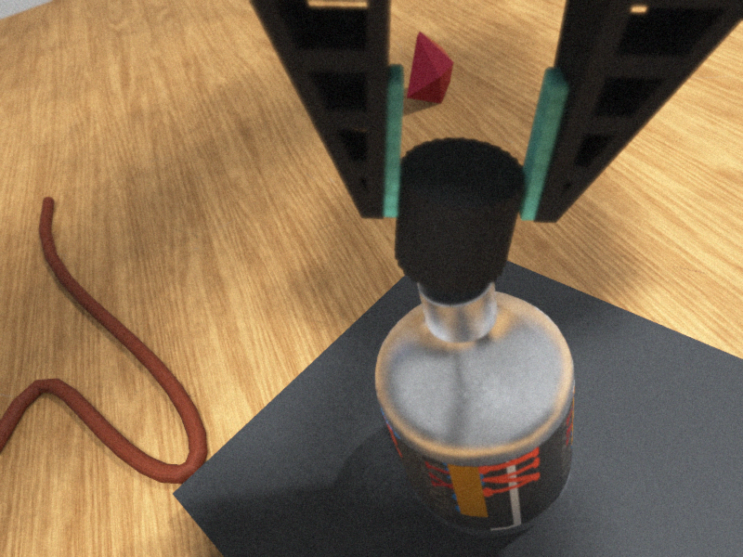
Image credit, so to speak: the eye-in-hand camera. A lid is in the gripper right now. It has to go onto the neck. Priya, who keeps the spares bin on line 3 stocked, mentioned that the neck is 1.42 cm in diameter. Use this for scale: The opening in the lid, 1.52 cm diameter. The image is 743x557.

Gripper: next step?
Tilt the lid's upper end 13 degrees left, pivoting on its lower end. Then guide it straight on.
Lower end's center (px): [449, 253]
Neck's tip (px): [454, 277]
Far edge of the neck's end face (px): [450, 252]
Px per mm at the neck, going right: 5.4
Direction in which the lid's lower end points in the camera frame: [-0.01, 0.72, 0.70]
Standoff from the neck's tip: 6.3 mm
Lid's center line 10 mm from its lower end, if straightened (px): [442, 210]
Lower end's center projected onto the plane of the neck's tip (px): [454, 278]
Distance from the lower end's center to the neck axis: 0.1 mm
